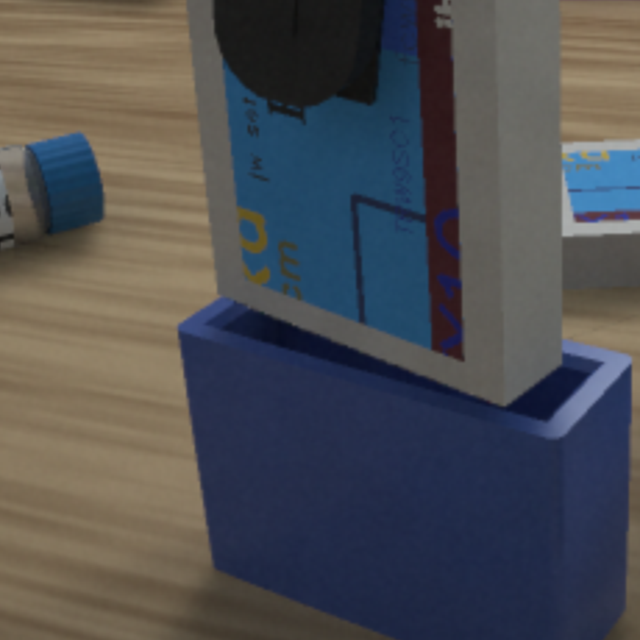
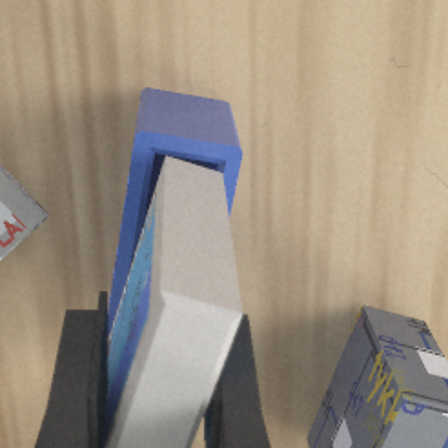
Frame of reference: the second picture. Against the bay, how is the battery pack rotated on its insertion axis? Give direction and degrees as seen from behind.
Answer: Clockwise 8°

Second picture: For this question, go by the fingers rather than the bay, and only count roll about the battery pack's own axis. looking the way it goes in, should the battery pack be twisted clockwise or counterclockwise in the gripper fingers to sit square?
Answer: counterclockwise

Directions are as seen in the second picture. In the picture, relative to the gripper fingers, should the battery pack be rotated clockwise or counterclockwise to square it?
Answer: It should be rotated counterclockwise.

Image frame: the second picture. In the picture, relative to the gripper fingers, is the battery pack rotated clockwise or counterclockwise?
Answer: It's rotated clockwise.

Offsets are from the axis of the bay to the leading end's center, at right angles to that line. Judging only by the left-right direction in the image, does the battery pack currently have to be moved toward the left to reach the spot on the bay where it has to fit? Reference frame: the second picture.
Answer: No

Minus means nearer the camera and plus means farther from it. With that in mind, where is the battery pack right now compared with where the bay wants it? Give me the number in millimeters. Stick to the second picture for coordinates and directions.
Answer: -1 mm

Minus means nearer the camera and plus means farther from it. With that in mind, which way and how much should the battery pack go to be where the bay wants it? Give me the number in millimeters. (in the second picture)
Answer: +1 mm

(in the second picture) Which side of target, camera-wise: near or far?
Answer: Near.
